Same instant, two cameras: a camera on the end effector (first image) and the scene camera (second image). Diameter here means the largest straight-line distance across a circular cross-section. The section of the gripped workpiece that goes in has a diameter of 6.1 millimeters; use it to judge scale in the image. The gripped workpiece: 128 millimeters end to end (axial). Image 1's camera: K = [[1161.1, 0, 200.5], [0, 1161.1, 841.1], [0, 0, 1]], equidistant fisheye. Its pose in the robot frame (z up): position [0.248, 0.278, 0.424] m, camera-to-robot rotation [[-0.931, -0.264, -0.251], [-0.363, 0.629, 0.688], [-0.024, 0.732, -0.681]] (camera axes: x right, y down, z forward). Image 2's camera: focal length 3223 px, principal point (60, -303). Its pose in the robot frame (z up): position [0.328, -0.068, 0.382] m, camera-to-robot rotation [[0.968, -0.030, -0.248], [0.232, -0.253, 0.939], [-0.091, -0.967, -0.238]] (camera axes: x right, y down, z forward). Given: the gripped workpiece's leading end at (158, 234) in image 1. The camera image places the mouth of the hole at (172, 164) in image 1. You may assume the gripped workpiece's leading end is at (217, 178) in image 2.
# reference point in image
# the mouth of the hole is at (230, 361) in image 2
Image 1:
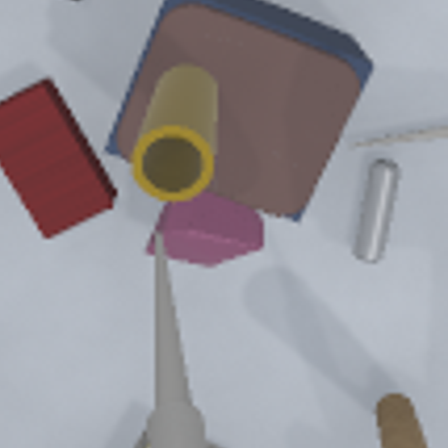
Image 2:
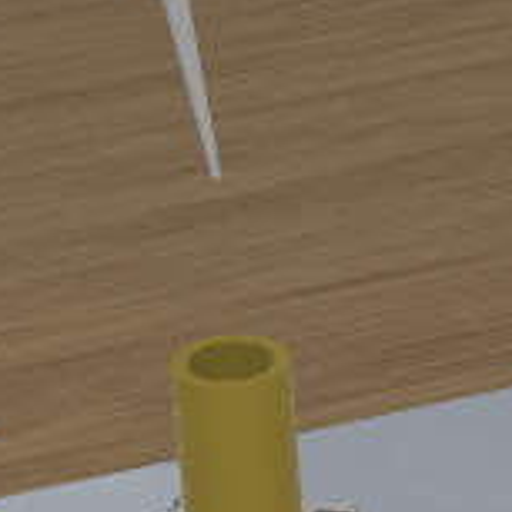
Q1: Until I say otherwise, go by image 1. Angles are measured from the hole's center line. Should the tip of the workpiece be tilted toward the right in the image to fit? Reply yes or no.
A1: yes
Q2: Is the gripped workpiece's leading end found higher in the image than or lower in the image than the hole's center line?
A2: lower
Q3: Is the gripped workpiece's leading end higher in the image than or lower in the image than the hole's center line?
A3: lower
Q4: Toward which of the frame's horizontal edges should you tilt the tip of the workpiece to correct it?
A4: Toward the bottom edge
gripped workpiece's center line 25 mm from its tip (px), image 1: (165, 313)
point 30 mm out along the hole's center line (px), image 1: (164, 201)
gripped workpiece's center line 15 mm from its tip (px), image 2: (193, 73)
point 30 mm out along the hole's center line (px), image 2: (213, 161)
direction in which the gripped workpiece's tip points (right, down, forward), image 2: [0.22, 0.97, -0.05]
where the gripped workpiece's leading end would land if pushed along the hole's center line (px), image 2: (230, 335)
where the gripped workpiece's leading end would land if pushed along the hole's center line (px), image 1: (165, 201)
